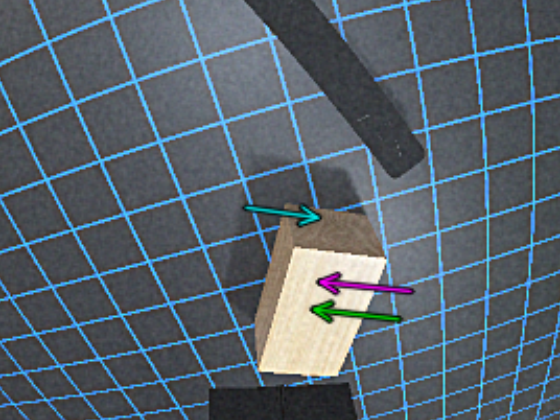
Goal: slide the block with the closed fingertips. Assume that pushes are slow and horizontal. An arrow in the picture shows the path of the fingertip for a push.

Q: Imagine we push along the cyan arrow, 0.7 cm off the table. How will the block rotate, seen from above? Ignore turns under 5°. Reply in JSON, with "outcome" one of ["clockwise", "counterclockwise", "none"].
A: {"outcome": "clockwise"}
